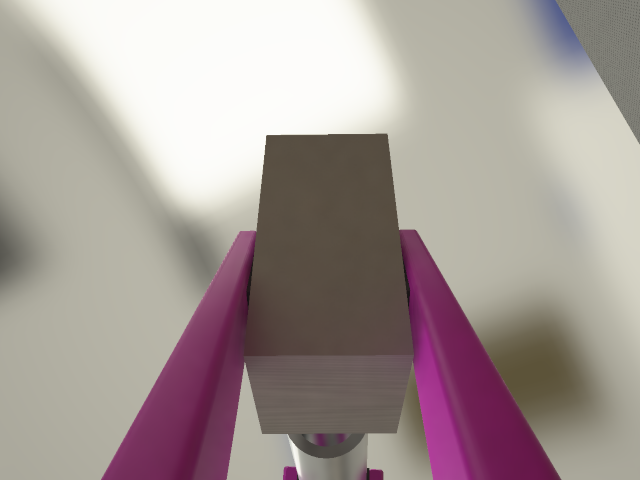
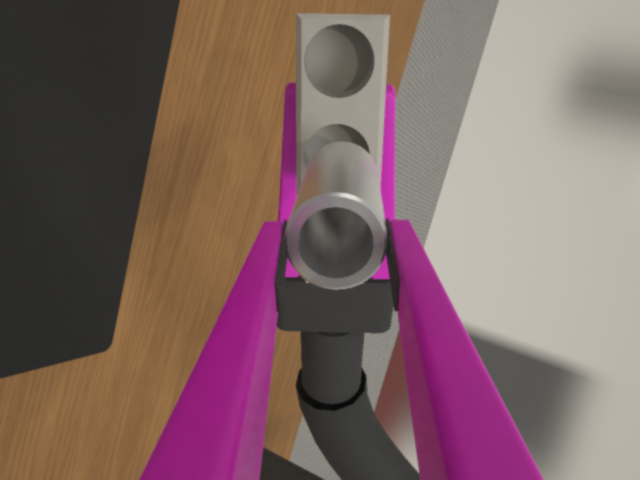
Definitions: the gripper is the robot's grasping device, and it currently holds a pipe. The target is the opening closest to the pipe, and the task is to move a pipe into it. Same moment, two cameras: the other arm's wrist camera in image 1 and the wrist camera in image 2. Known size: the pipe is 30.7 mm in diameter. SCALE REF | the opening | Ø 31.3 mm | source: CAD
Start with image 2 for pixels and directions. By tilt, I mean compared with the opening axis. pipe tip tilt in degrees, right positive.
2
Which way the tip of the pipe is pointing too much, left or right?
It points too much to the right.
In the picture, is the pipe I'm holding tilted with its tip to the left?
No
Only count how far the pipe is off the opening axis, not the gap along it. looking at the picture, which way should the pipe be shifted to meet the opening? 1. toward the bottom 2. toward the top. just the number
2
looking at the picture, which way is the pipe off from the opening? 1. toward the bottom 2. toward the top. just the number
1
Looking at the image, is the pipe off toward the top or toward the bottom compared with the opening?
It's off toward the bottom of the image.
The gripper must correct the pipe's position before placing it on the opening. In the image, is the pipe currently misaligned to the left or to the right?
To the right
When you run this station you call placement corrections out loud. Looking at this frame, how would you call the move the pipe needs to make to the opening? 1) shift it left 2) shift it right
1
